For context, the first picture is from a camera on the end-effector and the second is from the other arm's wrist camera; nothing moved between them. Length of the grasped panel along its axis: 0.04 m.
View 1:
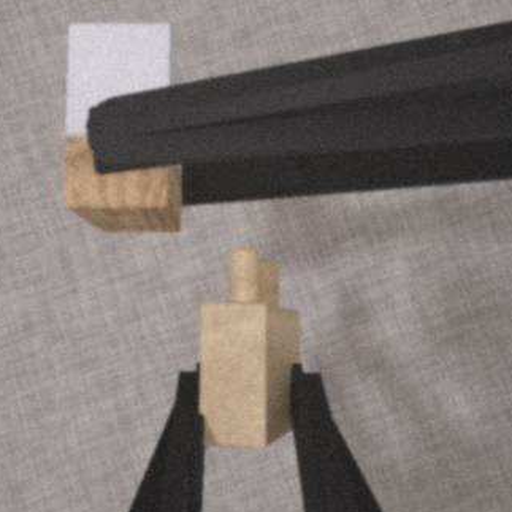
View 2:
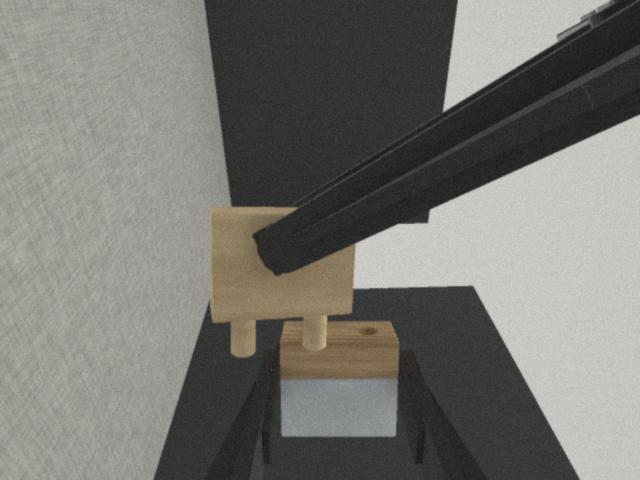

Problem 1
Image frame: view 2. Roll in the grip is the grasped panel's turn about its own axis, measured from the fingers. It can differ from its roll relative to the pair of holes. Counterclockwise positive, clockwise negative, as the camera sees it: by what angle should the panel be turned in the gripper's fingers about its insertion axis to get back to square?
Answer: -17°
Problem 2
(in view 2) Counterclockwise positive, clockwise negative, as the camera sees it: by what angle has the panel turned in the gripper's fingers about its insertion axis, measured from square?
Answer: 17°
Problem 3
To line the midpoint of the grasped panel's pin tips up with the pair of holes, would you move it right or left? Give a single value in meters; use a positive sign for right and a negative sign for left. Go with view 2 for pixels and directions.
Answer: 0.0187
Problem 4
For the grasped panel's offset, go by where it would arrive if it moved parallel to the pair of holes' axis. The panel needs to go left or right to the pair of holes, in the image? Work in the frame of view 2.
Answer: Right
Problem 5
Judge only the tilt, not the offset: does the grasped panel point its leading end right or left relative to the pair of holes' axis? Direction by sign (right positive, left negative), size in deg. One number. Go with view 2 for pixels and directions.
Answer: -2
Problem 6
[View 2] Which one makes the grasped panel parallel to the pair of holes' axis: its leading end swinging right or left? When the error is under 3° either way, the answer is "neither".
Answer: neither
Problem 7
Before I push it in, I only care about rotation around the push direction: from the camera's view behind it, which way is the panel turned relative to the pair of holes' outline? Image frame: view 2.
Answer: Counterclockwise
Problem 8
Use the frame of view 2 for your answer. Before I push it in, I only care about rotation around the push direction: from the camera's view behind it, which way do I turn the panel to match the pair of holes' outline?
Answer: Clockwise
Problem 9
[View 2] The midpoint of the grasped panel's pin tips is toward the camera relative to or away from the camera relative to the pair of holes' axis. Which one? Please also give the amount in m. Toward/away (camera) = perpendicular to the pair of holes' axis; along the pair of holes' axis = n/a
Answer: toward, 0.0266 m
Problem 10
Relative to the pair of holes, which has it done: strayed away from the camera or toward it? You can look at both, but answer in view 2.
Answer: toward
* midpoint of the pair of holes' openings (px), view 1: x=130, y=221
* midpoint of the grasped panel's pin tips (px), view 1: x=255, y=255
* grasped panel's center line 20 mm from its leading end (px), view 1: x=255, y=342
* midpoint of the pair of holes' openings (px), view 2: x=338, y=331
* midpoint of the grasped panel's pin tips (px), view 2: x=279, y=349
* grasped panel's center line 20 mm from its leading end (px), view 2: x=281, y=283
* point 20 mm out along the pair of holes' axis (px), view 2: x=338, y=276
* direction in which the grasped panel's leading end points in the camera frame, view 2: [-0.04, 0.98, 0.20]
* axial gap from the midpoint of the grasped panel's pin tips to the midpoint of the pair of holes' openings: 0.0057 m
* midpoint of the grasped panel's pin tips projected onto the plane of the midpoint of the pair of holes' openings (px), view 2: x=279, y=368
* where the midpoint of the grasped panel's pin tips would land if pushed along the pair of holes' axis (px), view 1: x=255, y=231
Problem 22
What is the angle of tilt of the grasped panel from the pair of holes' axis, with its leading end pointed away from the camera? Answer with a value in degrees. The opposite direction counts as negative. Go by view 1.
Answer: 2
